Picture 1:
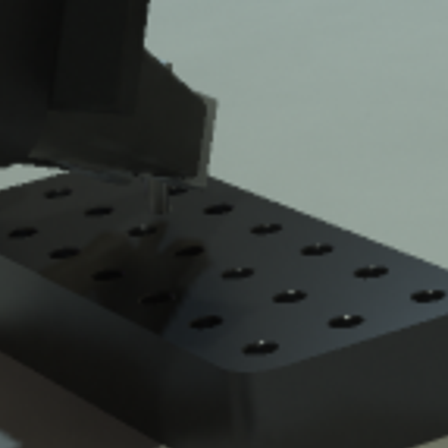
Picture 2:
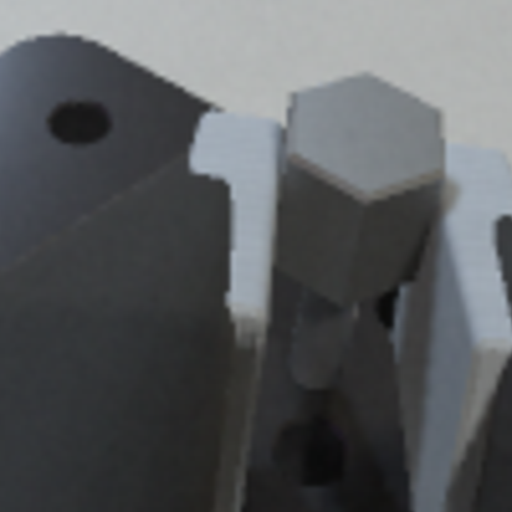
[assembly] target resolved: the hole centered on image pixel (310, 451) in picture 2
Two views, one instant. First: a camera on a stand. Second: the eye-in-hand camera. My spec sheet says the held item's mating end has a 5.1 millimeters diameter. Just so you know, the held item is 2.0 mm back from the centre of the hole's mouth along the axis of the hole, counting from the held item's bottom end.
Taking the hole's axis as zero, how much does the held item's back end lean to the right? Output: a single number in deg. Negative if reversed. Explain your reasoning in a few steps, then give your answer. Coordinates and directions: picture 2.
Lower end at [316, 368]
30 mm back along its center line: [363, 148]
If it were straight, that would be at [363, 148]
The difference has a component of 0.0 px to the right
At about 12.99 px/mm, that's 0.0 / 12.99 = 0.0 mm
Its back end leans asin(0.0 / 30) = 0° that way
Final answer: 0
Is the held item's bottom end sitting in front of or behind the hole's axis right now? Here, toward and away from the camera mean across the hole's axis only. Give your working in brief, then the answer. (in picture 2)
Picture 2: lower end at [316, 368], hole at [310, 451]
Picture 1: lower end at [158, 211], hole at [142, 231]
Let g be the gap along the axis, d the offset away from picture 2's camera, and s the offset to the right in picture 2
s ≈ -1.2 mm
In picture 2 it looks 7.3 mm out along the axis: 0.51 g + 0.86 d + 0.01 s = 7.3
In picture 1 it looks 3.6 mm out along the axis: 0.96 g + 0.21 d - 0.2 s = 3.6
Solving: g = 1.9 mm, d = 7.4 mm
Final answer: behind
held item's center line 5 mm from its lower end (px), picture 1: [155, 189]
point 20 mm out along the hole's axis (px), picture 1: [129, 140]
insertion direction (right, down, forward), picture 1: [0.11, 0.87, 0.48]
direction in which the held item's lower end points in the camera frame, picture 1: [0.11, 0.87, 0.48]
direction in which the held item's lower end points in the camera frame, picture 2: [-0.10, 0.74, 0.66]
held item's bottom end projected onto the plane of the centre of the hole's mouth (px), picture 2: [313, 380]
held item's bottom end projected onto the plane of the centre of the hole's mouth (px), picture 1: [160, 220]
